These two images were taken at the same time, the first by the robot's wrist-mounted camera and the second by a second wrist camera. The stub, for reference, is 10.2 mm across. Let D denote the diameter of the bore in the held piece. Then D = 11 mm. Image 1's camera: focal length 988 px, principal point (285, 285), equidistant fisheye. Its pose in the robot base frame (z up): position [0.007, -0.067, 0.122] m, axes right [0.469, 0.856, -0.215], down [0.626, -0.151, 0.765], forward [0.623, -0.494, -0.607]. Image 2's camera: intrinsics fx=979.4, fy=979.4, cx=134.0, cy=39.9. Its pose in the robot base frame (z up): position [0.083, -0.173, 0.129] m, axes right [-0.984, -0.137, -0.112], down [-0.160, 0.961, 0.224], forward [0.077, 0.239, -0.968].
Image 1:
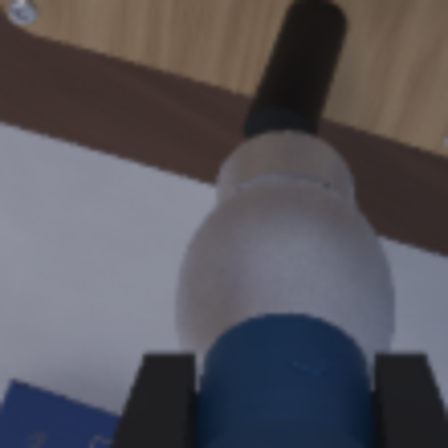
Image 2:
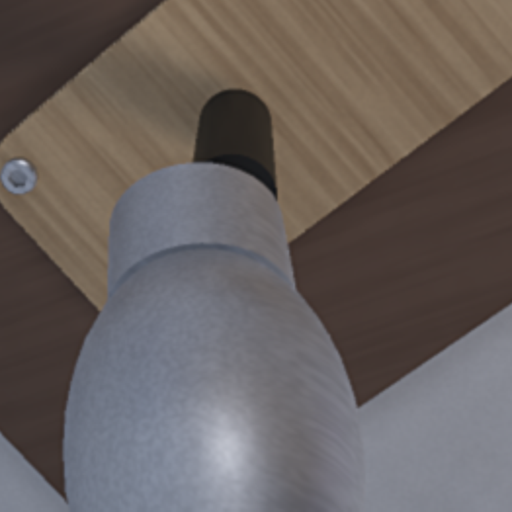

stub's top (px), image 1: (278, 134)
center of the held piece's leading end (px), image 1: (285, 191)
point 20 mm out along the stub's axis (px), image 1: (243, 241)
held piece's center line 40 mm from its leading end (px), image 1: (285, 388)
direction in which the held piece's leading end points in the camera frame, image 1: [0.00, -0.57, 0.82]
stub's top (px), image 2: (232, 196)
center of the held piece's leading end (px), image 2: (195, 228)
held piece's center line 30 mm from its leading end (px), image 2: (215, 491)
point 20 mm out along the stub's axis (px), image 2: (229, 277)
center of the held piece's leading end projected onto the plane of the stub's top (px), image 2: (199, 199)
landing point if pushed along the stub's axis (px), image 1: (297, 151)
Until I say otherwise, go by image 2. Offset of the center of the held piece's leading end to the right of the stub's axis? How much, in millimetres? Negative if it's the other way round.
-4
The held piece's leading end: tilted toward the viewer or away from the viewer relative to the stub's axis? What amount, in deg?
toward, 19°
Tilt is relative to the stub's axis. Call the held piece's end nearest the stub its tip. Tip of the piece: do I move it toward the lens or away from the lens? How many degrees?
Away from the lens, 19°
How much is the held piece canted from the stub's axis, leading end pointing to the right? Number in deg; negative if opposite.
-7
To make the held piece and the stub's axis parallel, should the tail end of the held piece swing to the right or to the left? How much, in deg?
left, 7°
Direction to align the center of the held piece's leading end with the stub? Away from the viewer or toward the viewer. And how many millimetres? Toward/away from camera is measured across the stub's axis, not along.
toward, 1 mm
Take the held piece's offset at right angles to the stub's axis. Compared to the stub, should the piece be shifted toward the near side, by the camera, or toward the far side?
Toward the near side, 1 mm.
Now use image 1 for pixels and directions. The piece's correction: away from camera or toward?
Toward the camera.
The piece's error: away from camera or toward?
Away from the camera.
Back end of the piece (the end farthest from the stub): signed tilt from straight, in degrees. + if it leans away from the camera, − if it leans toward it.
-19°
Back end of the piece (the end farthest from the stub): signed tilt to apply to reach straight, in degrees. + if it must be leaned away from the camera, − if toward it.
19°
